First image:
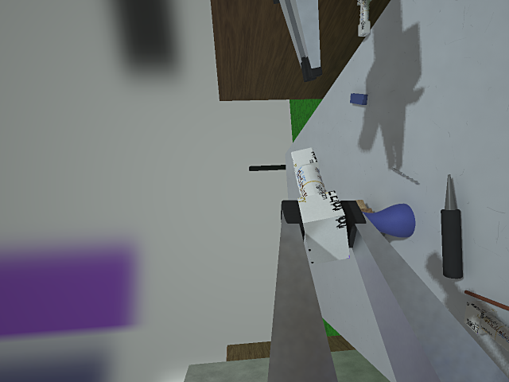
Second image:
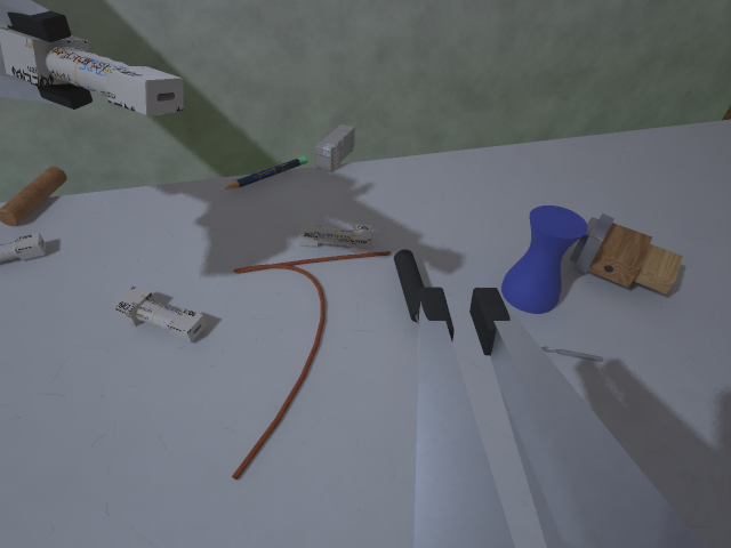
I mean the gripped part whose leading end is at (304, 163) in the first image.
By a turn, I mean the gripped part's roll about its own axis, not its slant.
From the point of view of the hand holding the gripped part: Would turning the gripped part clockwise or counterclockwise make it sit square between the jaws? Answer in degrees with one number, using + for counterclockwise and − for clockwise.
-14.5
